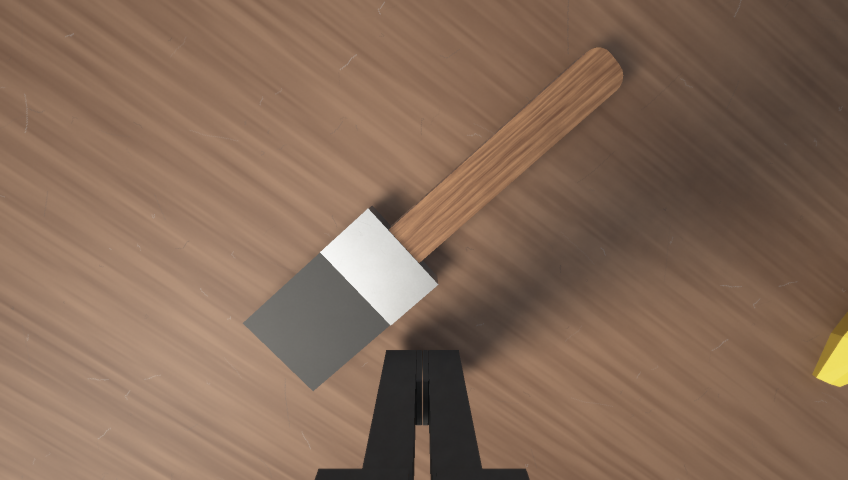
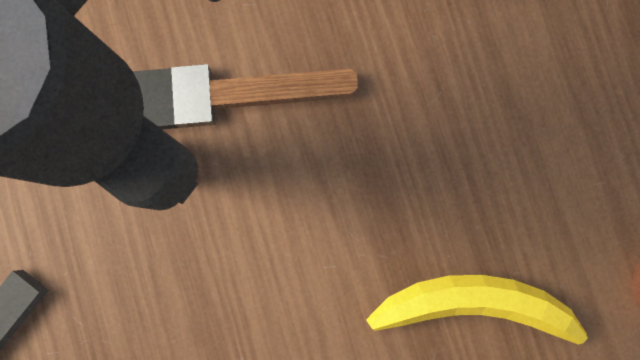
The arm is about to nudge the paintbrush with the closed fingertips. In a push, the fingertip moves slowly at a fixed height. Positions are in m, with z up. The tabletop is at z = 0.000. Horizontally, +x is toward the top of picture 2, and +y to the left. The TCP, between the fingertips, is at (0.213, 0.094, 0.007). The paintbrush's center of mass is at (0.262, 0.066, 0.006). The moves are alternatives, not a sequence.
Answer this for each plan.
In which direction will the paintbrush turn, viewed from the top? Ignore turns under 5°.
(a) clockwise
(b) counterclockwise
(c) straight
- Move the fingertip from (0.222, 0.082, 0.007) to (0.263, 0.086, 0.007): a
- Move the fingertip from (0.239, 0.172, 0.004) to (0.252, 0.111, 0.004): c
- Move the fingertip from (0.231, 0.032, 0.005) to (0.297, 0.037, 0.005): b
